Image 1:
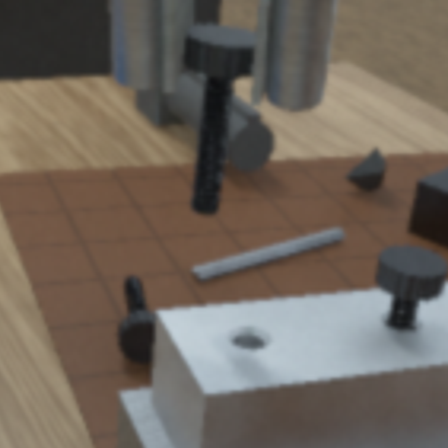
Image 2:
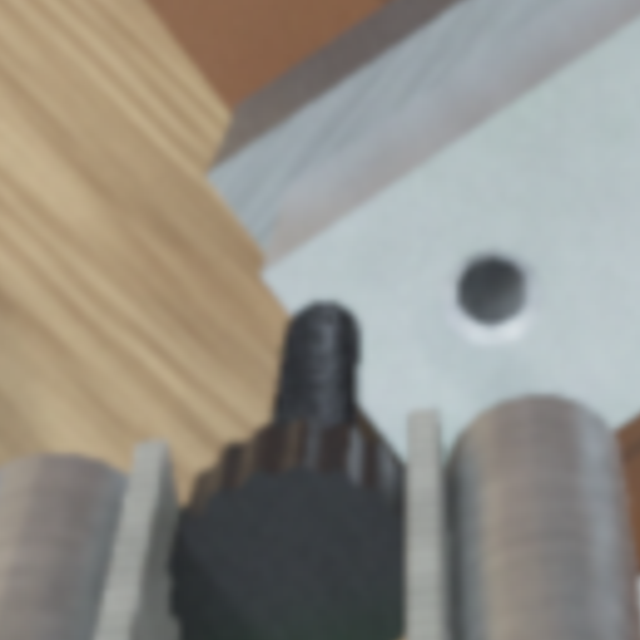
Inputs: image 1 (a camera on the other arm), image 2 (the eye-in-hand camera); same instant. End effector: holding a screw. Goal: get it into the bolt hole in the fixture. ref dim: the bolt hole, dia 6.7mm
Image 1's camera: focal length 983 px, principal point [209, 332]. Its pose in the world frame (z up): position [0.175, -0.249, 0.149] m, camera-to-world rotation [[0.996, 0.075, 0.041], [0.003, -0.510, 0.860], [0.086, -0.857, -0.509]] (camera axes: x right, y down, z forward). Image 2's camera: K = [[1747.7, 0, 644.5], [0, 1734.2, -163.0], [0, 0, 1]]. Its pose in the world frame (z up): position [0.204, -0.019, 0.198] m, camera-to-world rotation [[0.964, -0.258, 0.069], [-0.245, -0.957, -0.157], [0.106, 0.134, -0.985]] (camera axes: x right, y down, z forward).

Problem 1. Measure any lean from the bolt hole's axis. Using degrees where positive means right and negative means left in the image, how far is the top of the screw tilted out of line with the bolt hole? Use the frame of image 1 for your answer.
2°
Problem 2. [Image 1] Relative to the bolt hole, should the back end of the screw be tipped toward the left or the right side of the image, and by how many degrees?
Toward the left side, 2 degrees
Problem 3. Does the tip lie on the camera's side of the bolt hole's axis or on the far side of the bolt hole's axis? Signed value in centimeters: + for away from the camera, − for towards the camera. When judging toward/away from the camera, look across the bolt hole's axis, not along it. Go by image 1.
0.92
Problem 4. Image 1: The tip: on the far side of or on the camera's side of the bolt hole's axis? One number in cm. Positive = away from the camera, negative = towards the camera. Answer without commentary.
0.92
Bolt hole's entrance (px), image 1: [249, 337]
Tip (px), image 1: [204, 209]
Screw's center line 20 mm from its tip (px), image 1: [216, 111]
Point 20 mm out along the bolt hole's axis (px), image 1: [260, 247]
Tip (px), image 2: [323, 335]
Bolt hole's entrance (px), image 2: [492, 296]
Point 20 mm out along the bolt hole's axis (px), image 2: [497, 397]
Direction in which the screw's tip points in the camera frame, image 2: [-0.13, -0.13, 0.98]
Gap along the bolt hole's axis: 2.25 cm
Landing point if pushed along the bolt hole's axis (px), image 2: [342, 229]
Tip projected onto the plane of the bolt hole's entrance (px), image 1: [195, 309]
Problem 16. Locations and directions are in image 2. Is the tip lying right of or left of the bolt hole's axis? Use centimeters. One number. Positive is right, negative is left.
-1.36
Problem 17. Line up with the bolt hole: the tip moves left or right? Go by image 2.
Right
